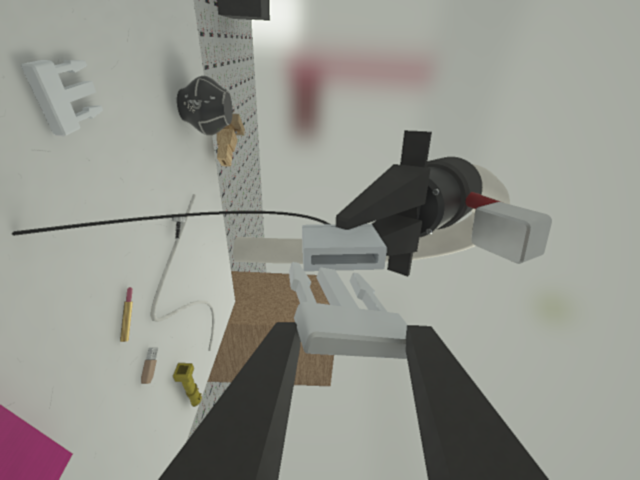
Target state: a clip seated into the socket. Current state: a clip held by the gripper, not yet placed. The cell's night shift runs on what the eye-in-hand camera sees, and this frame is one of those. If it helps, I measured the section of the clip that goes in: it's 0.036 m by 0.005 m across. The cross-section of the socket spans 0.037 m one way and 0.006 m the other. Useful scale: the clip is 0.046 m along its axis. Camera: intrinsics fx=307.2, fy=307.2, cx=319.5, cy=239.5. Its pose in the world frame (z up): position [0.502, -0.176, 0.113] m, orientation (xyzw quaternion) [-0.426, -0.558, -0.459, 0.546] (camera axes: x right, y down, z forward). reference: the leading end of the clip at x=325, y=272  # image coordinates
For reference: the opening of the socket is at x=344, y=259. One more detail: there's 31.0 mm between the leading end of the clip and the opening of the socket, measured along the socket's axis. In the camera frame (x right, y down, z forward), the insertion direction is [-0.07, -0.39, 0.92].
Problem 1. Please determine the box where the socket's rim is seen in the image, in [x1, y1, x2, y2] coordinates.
[310, 253, 378, 264]
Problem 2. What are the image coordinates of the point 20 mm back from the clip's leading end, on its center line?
x=340, y=299
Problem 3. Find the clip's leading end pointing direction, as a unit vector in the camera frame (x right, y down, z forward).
[-0.26, -0.41, 0.87]
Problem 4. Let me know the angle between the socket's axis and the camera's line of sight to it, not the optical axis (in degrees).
28
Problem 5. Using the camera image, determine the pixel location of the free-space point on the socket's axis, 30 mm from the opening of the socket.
x=354, y=288
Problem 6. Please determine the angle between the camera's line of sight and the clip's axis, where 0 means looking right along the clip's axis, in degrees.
35
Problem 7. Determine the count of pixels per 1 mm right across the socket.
1.8
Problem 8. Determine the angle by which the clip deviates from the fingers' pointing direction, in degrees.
21
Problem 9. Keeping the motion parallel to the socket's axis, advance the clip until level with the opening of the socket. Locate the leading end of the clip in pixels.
x=320, y=244
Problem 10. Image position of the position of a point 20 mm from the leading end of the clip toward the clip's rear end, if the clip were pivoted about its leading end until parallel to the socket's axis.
x=330, y=299
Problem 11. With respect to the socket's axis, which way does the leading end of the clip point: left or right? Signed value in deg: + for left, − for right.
10
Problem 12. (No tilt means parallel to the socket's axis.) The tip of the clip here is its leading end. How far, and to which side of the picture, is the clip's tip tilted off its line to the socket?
10° to the left
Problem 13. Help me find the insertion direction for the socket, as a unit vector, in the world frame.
[-0.58, 0.81, -0.08]
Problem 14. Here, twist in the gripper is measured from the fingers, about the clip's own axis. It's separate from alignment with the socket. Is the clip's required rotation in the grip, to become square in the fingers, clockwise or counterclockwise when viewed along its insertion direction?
Counterclockwise
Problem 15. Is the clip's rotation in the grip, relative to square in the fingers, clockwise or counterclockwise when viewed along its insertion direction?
Clockwise
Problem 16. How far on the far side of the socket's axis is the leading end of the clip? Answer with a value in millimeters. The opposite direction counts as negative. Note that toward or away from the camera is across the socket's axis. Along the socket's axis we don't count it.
-12
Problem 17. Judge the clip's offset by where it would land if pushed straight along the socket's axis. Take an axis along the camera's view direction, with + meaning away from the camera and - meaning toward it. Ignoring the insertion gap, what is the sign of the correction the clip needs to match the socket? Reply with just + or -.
+
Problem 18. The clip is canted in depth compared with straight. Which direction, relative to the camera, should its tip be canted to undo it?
Away from the camera
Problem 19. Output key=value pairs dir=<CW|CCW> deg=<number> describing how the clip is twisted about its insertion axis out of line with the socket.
dir=CW deg=18
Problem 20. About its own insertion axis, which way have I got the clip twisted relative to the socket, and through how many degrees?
Clockwise, through 18 degrees.
